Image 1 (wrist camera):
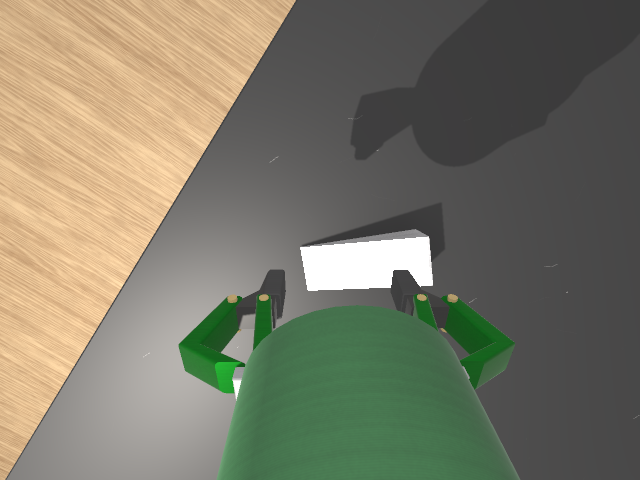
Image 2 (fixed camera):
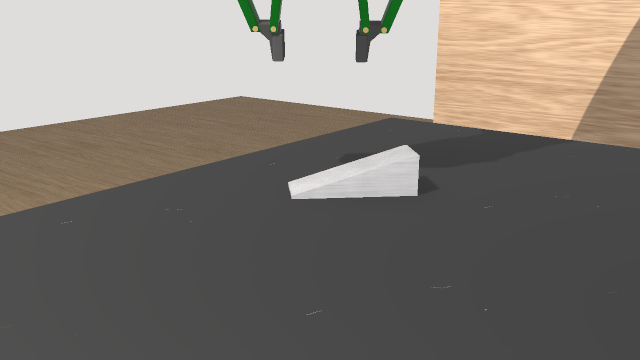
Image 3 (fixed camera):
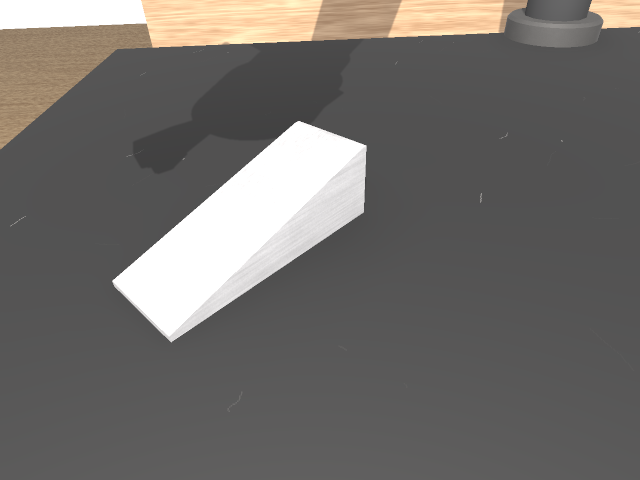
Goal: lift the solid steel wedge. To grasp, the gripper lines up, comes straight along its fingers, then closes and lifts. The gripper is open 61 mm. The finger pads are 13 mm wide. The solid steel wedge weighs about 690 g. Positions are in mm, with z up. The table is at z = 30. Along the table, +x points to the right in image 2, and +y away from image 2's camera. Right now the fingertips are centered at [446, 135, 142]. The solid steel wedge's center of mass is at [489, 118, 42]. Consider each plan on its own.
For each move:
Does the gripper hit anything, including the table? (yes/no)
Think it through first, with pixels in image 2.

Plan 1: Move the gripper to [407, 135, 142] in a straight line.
Path of the gripper's tip: [320, 58] to [274, 58]
Height above the table: 112 mm to 112 mm
Nothing is in the way.
Answer: no

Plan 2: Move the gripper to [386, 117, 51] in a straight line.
Path of the gripper's tip: [320, 58] to [249, 165]
Height above the table: 112 mm to 21 mm
Nothing is in the way.
Answer: no
